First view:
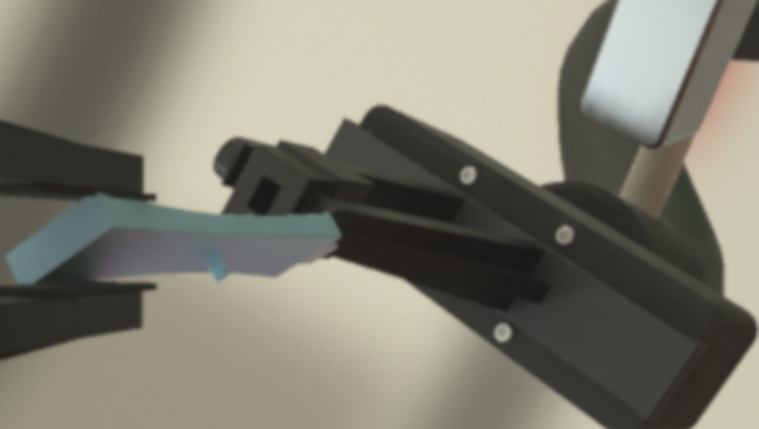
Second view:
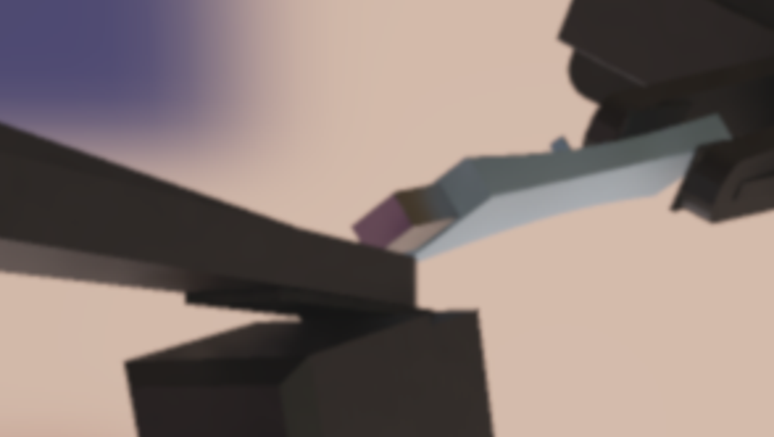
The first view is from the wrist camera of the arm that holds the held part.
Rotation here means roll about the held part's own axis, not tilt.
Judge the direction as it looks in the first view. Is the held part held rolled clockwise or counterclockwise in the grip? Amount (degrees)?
counterclockwise, 31°
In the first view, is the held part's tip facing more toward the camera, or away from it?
away
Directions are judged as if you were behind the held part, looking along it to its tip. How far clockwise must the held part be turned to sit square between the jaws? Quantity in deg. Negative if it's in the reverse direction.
31
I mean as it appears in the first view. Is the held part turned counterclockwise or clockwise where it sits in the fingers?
counterclockwise
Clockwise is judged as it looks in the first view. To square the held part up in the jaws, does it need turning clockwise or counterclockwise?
clockwise
